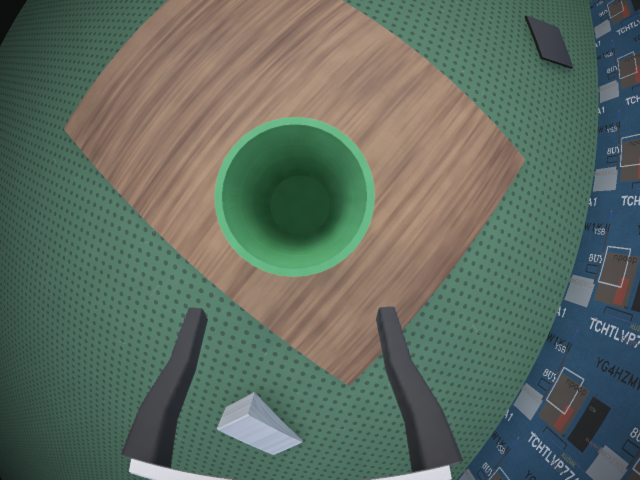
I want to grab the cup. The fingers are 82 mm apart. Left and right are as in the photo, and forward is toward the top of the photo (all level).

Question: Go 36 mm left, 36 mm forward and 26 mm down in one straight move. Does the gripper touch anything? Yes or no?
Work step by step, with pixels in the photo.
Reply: Path of the gripper's tip: (289, 316) to (225, 236)
Height above the table: 84 mm to 58 mm
After 35 mm, a finger hits the cup at (329, 256).
Answer: Yes
